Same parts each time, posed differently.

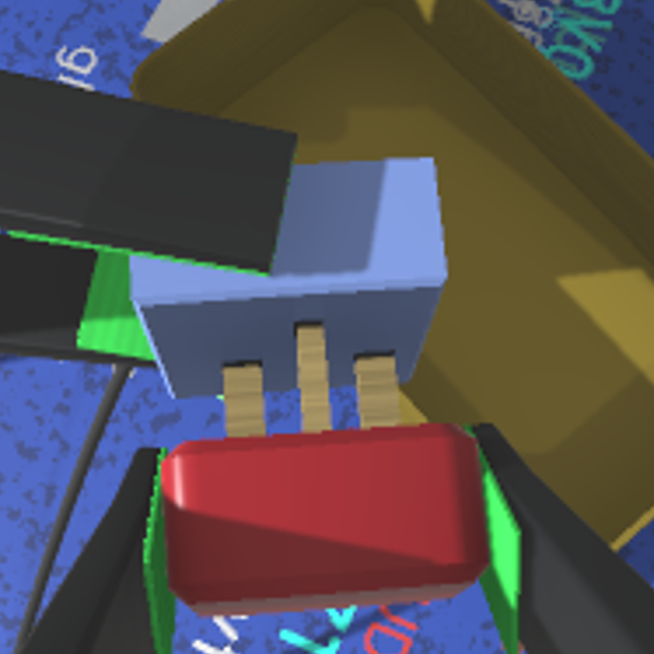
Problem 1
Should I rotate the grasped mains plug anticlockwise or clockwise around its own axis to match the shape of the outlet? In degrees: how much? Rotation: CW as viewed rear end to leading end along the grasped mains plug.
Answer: 0°
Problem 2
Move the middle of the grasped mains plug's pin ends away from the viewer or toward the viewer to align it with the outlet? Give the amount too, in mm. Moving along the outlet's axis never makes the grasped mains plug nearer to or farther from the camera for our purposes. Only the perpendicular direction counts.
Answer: 0.0 mm

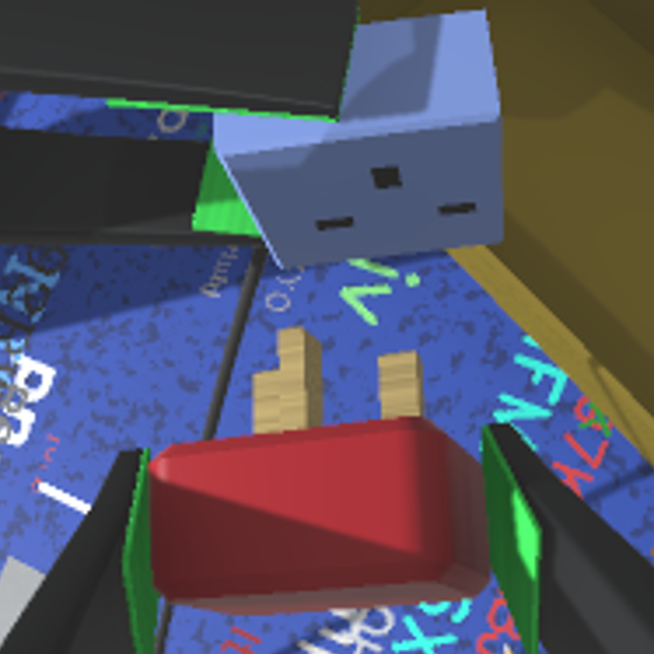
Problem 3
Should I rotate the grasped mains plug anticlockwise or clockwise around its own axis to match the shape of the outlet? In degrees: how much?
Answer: clockwise, 11°
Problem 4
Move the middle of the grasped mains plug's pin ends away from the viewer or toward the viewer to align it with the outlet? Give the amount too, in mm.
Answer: away, 6.1 mm

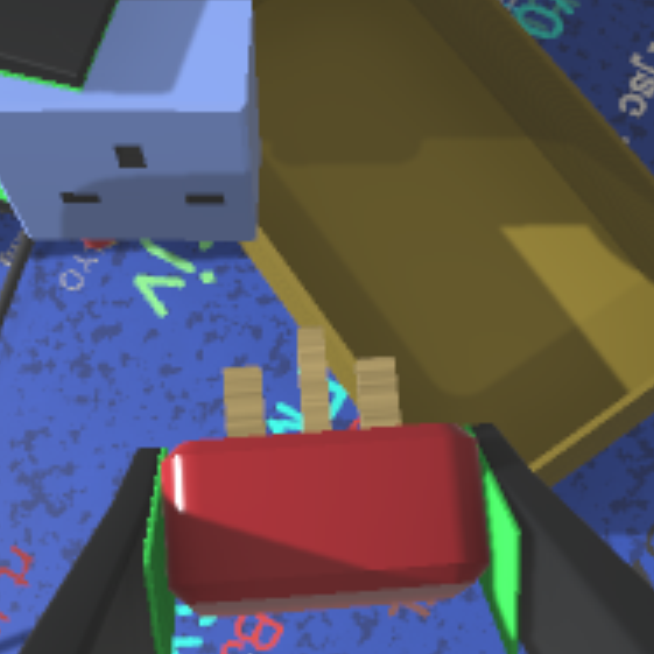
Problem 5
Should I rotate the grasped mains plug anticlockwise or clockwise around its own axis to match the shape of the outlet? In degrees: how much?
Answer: 0°
